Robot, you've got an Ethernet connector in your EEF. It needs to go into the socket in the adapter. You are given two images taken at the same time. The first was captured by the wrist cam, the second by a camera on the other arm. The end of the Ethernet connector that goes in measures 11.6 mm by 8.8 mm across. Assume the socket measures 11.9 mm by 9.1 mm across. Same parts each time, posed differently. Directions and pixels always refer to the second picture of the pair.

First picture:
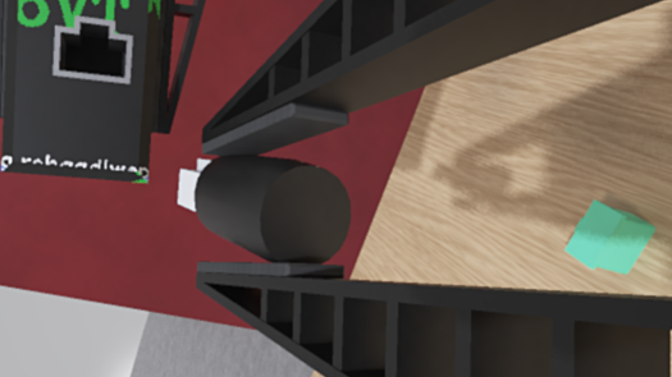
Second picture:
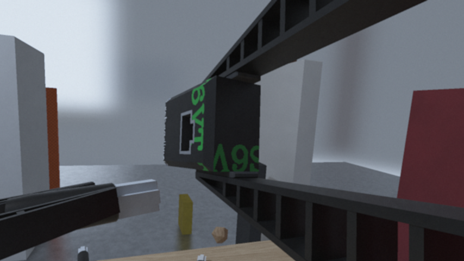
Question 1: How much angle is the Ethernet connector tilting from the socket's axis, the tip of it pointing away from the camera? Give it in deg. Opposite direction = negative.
-1
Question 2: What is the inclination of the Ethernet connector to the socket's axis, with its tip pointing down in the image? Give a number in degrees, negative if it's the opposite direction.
-7
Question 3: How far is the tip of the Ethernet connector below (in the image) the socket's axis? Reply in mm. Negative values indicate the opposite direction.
22
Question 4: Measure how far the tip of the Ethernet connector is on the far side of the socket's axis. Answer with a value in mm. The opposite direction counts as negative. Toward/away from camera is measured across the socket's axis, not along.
24
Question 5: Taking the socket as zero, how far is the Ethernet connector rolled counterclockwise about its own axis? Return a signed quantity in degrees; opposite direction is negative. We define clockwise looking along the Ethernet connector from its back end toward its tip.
0
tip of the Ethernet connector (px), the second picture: [155, 194]

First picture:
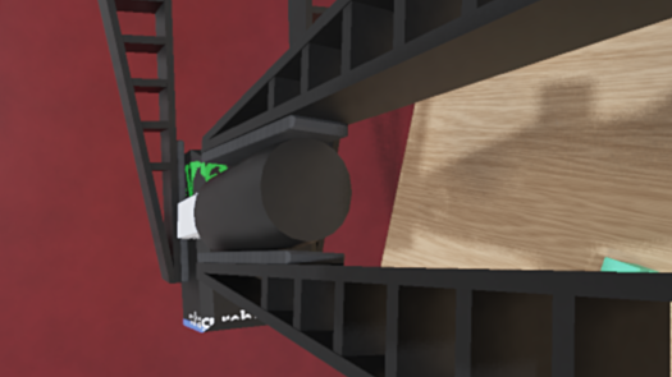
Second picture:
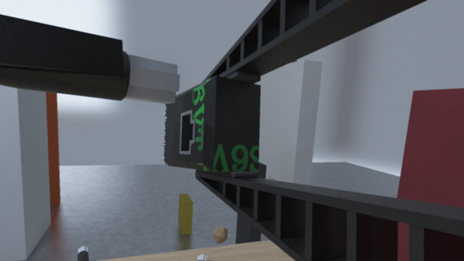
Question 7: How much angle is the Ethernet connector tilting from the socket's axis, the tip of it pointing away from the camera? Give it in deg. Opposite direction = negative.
2
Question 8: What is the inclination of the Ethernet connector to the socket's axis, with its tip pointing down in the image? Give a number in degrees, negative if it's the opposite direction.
-1
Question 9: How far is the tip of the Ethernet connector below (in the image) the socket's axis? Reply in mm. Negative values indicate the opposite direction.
-15
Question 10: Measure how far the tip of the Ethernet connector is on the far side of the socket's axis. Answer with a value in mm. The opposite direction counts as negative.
3
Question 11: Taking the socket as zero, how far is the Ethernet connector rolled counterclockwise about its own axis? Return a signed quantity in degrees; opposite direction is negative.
-6
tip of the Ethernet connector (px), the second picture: [172, 85]

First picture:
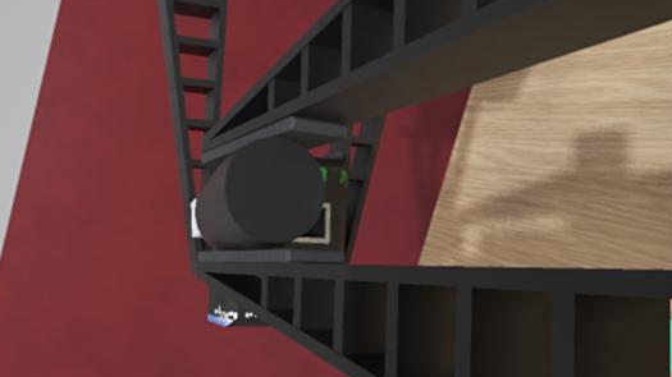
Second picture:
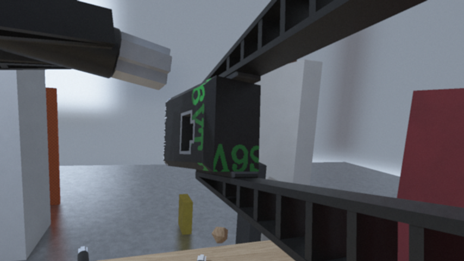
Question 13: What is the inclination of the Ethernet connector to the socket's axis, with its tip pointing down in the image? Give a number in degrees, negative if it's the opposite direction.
6
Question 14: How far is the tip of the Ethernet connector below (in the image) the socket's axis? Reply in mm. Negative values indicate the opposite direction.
-19
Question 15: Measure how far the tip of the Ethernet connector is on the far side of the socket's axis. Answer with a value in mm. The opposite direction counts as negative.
5
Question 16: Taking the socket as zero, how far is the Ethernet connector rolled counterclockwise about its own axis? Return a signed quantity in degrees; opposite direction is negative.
4
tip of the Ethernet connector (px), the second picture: [165, 70]
